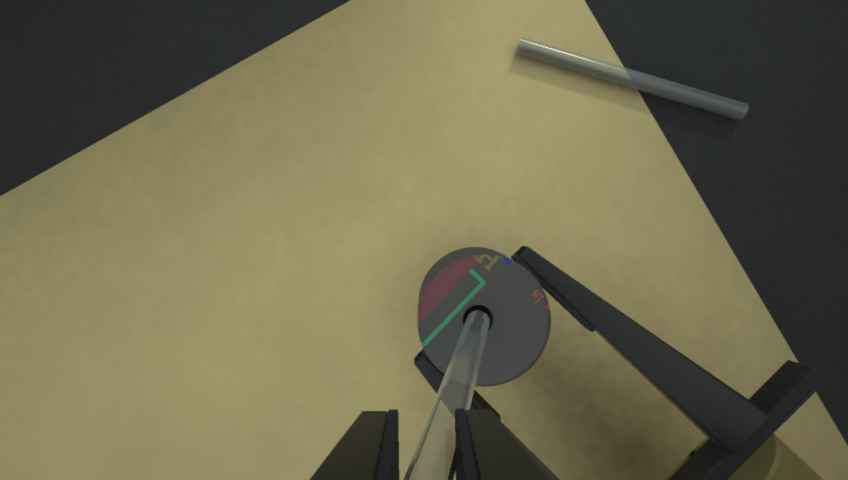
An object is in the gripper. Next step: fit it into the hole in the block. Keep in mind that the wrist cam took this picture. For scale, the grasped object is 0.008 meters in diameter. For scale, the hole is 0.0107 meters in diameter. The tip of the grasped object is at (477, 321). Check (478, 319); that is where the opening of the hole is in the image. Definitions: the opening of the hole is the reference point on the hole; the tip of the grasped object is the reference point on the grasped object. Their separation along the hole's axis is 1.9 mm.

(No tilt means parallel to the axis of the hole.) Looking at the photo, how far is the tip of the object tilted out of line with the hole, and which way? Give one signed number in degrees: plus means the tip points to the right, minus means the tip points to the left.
10°
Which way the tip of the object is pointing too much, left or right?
It points too much to the right.
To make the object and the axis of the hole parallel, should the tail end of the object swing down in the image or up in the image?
Up
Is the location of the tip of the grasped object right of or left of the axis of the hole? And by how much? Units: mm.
0.2 mm left
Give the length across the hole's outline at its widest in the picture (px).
31
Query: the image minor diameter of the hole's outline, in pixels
30
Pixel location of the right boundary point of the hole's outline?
(493, 319)
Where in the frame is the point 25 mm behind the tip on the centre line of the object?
(471, 344)
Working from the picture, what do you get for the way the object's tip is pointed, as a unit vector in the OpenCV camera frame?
[0.18, -0.13, 0.98]
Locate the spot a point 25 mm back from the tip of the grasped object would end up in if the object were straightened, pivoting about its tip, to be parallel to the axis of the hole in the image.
(485, 338)
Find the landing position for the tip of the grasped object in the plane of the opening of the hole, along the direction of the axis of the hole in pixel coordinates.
(477, 320)
